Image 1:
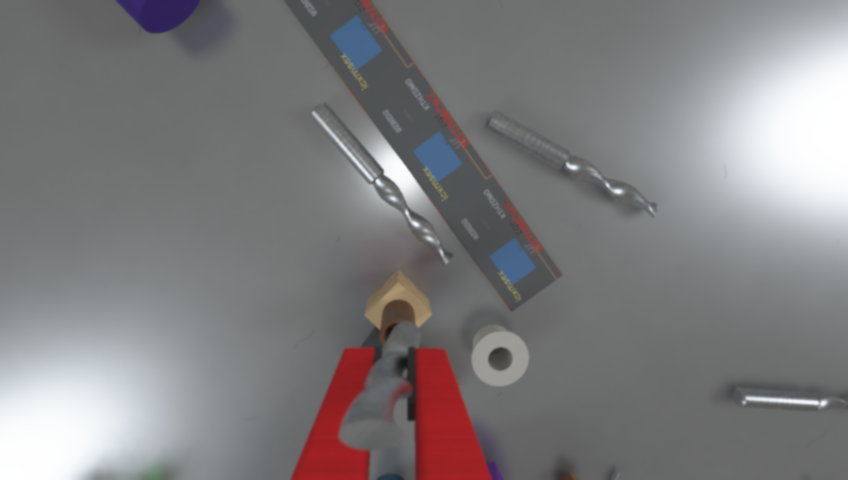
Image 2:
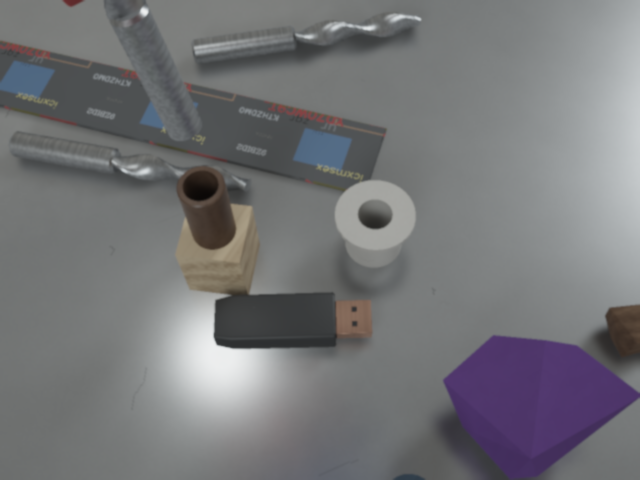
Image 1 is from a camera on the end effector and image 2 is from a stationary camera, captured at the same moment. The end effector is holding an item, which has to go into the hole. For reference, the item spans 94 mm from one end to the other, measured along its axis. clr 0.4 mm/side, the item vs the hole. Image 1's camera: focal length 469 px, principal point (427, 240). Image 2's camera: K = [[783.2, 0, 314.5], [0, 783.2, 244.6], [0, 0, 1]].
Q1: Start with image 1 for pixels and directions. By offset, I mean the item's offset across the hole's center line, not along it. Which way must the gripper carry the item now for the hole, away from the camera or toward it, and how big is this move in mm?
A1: Away from the camera, 6.8 mm.
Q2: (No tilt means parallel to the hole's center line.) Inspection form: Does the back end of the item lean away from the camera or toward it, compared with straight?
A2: The back end leans 11° toward the camera.
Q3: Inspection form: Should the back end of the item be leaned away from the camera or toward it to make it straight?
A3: The back end should be leaned 11° away from the camera.
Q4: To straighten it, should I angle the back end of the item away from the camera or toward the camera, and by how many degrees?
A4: Away from the camera, 11 degrees
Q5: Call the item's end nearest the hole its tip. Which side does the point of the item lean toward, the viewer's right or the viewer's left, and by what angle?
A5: The viewer's right, 4°
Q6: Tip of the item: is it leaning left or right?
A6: Right.
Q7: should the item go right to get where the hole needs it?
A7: no
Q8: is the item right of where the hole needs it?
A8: yes
